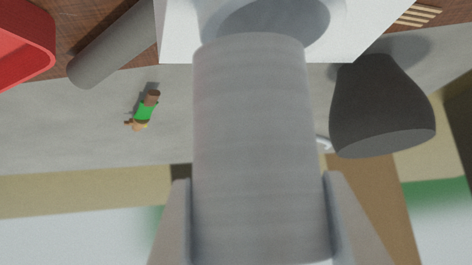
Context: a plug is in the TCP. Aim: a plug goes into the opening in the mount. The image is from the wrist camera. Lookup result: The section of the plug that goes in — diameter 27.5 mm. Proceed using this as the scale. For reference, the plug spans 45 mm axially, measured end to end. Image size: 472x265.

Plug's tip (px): (247, 57)
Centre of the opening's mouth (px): (272, 32)
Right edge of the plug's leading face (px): (304, 50)
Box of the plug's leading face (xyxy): [192, 32, 304, 76]
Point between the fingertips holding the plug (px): (256, 181)
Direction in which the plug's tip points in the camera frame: [-0.06, -0.98, 0.18]
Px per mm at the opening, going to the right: 4.1
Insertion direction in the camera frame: [-0.13, -0.94, 0.30]
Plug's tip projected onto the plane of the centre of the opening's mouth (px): (243, 27)
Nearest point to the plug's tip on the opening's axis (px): (278, 60)
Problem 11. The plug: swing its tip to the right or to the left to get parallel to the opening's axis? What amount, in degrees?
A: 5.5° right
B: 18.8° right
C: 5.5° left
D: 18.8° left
C
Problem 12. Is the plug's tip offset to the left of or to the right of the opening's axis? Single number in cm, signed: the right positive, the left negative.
-0.69
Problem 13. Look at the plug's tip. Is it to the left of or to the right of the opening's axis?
Left
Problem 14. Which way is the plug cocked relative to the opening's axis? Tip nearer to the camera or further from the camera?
Nearer
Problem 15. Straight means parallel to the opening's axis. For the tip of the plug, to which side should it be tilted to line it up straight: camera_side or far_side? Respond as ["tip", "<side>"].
["tip", "far_side"]
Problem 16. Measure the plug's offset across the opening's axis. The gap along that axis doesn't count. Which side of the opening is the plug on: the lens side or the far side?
the lens side
